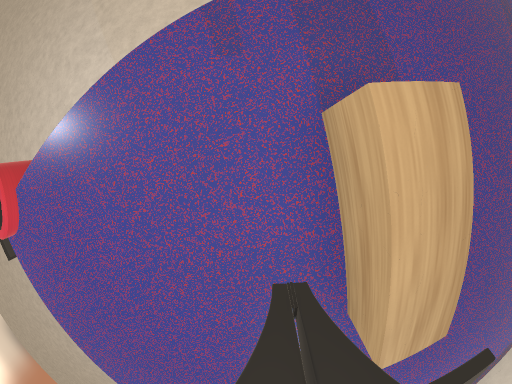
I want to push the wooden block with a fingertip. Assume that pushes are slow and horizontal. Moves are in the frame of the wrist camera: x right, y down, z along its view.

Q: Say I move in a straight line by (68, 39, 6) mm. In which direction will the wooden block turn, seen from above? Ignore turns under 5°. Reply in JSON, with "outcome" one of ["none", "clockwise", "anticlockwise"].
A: {"outcome": "anticlockwise"}

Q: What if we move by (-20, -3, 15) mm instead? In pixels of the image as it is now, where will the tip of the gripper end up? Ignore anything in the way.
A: (245, 270)

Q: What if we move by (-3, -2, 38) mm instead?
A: (274, 259)

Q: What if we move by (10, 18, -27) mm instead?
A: (322, 358)

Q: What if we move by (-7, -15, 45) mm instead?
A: (267, 235)
